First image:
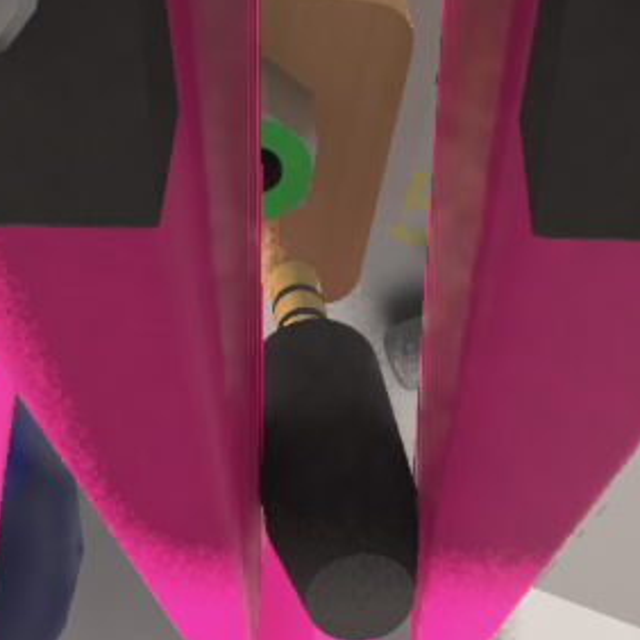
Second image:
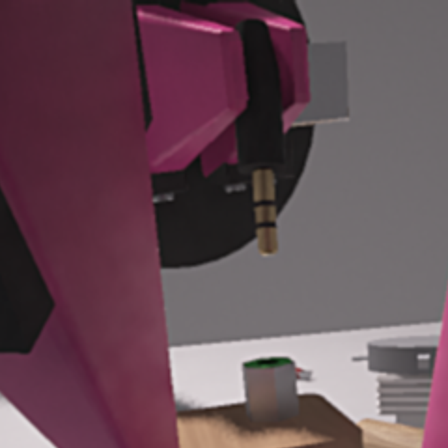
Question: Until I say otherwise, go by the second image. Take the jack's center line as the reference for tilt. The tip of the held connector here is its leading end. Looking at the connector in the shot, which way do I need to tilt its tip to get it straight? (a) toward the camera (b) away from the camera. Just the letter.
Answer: b
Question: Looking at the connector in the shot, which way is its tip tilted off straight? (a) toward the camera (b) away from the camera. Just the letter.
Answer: a
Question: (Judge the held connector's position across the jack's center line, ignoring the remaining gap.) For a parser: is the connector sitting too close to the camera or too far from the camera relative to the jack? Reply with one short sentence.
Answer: It is too far from the camera.
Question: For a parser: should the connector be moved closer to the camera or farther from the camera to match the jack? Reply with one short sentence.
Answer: It should be moved closer to the camera.
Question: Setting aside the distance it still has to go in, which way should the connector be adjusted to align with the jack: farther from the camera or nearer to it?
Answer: Nearer
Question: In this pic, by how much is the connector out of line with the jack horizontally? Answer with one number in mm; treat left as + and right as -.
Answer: -2 mm
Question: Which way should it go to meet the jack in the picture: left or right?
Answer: Left
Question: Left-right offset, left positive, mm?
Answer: -2 mm
